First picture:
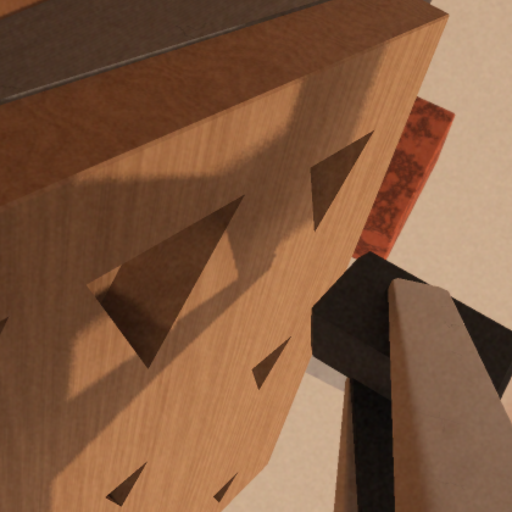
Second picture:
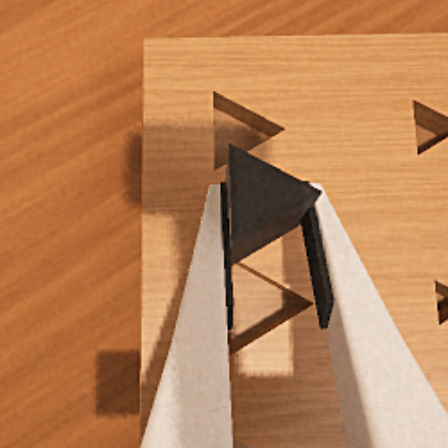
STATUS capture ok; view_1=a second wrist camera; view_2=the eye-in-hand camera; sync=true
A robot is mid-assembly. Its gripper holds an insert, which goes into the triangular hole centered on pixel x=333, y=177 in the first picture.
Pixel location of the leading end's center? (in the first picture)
[326, 303]
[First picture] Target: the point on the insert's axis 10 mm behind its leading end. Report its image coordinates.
[375, 332]
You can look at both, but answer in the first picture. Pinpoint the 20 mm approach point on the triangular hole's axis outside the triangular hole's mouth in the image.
[411, 226]
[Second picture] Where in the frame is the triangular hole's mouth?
[237, 129]
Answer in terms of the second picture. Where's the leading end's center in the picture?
[249, 227]
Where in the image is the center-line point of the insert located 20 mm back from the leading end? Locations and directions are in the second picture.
[256, 207]
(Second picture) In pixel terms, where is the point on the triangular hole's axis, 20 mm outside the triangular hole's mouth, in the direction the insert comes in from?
[241, 107]
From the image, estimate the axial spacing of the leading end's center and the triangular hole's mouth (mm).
21
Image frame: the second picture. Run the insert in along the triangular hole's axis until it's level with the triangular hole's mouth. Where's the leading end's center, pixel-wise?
[244, 236]
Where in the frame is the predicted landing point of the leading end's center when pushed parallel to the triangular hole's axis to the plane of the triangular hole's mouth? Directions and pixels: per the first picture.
[236, 243]
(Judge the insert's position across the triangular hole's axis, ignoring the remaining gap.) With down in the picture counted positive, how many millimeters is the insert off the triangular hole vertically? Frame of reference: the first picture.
21 mm
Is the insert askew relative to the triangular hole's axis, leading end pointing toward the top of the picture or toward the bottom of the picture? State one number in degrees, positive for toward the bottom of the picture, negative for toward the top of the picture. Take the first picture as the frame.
3
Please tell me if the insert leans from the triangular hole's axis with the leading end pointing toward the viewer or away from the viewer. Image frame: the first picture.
toward
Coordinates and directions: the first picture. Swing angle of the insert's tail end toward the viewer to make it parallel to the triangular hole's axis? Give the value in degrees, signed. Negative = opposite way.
4
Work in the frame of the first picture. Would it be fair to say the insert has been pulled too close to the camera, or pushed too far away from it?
pulled
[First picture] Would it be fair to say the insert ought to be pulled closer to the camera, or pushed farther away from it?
pushed
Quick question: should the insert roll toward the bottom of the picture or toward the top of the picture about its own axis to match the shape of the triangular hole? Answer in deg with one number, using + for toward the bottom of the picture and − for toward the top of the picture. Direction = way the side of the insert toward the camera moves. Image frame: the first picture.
0
